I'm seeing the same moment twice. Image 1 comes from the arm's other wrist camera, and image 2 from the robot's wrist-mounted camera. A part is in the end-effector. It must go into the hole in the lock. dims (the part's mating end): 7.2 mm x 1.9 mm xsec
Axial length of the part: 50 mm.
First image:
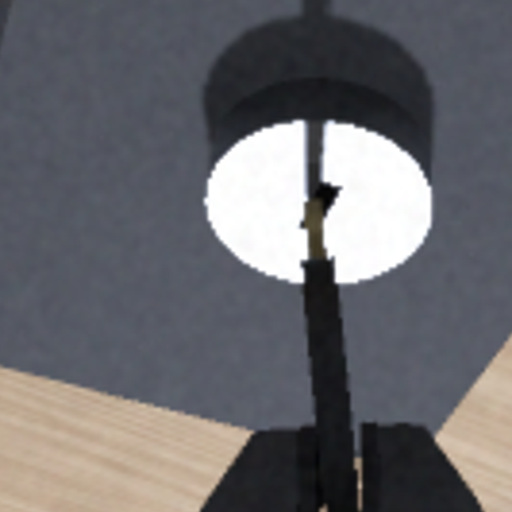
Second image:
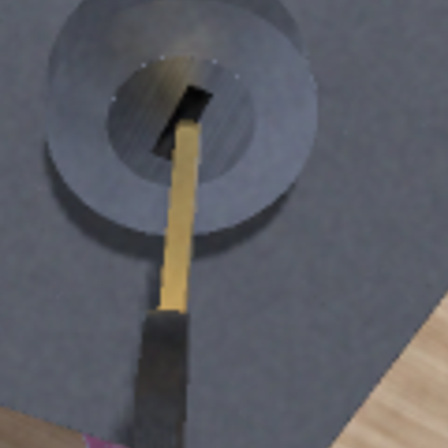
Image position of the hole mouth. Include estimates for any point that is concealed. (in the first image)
[319, 207]

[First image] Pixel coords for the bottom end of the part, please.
[312, 209]

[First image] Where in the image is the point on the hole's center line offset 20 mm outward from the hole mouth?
[313, 354]

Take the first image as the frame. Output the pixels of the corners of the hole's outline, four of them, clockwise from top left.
[322, 180], [343, 187], [317, 234], [296, 227]

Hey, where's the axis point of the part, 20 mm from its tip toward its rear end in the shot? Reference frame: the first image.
[323, 312]

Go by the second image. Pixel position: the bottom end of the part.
[189, 130]

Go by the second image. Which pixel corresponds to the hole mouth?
[181, 123]

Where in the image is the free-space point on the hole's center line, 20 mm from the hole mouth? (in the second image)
[192, 258]

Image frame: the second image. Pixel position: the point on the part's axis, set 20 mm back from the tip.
[173, 314]

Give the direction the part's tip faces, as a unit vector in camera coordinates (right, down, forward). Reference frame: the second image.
[0.08, -0.84, 0.53]

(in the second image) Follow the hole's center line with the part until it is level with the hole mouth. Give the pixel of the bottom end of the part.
[189, 127]

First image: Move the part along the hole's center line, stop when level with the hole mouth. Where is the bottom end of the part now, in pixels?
[312, 205]

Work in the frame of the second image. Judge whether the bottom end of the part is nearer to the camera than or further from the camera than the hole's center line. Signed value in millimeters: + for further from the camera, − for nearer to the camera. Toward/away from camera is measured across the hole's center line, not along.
0.4

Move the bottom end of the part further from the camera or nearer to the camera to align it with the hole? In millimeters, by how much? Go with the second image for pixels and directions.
nearer, 0.4 mm

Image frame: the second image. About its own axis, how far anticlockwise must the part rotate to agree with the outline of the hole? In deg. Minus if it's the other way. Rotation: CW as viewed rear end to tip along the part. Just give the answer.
-26

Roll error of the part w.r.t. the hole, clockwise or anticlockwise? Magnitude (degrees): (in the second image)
anticlockwise, 26°

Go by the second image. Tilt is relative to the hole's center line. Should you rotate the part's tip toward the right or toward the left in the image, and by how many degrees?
Toward the left, 7°

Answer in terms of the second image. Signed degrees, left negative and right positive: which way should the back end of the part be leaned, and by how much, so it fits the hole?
+7°

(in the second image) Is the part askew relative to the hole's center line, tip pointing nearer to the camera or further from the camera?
nearer

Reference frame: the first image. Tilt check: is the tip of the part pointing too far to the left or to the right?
left

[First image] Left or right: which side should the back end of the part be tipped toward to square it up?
Left
